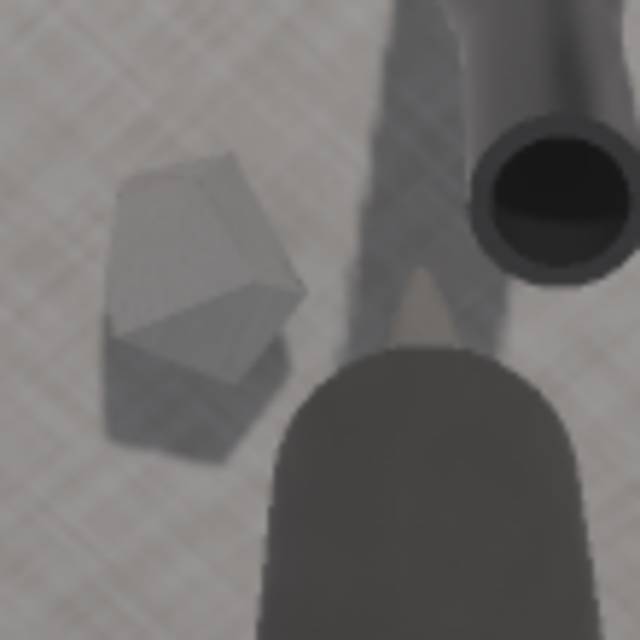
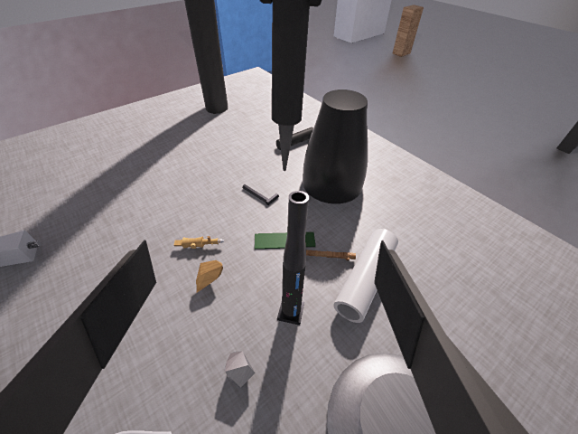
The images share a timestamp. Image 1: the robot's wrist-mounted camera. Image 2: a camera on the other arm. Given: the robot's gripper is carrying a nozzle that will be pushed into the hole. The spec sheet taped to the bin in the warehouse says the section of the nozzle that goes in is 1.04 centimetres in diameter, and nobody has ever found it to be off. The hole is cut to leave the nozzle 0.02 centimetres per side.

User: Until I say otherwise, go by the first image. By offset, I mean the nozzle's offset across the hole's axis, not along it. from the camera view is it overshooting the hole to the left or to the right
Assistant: to the left
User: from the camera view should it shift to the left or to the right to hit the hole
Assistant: to the right
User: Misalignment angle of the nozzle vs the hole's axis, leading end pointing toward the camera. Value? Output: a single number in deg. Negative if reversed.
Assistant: -3
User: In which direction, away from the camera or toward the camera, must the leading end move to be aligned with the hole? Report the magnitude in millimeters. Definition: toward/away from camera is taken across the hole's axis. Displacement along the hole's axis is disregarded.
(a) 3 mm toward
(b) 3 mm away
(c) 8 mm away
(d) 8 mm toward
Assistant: b
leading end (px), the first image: (421, 282)
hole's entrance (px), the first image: (560, 202)
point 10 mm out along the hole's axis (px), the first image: (566, 251)
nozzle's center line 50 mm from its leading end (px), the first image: (428, 601)
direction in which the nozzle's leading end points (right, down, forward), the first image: [0.02, -0.23, 0.97]
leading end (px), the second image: (284, 170)
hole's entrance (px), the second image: (298, 196)
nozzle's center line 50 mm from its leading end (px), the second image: (287, 93)
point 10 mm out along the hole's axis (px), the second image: (299, 185)
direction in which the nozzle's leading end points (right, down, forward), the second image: [-0.04, 0.78, 0.62]
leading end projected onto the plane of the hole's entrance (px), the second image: (283, 194)
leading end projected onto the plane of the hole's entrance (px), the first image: (421, 179)
